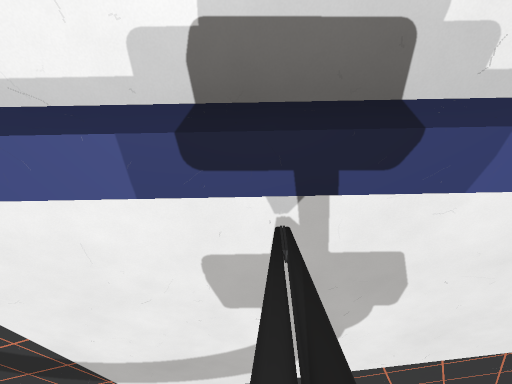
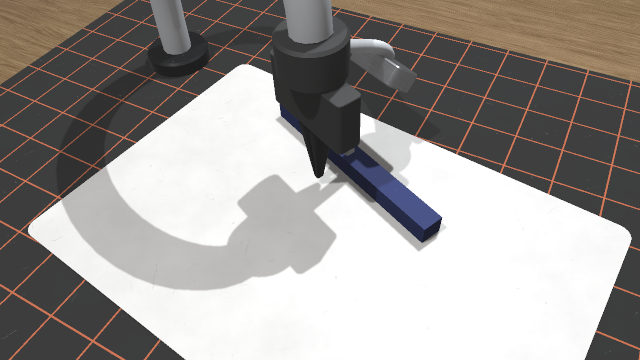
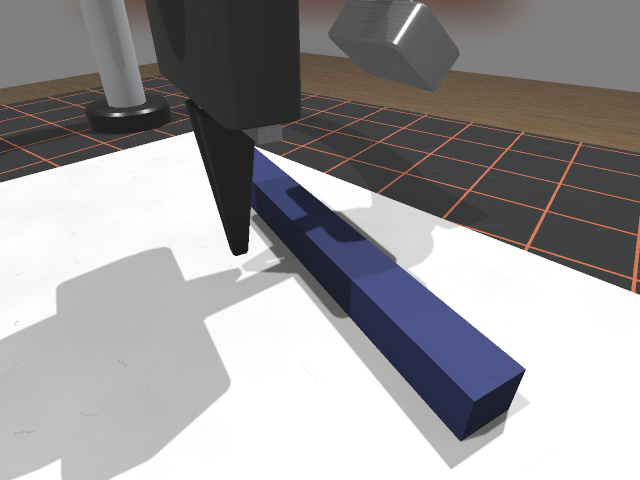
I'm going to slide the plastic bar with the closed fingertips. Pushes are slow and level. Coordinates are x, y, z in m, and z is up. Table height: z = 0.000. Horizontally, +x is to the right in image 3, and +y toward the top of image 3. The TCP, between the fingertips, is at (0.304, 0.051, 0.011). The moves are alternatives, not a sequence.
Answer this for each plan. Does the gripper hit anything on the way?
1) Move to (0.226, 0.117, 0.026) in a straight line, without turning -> No
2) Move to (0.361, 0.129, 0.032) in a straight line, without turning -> Yes
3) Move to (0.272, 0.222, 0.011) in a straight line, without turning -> Yes
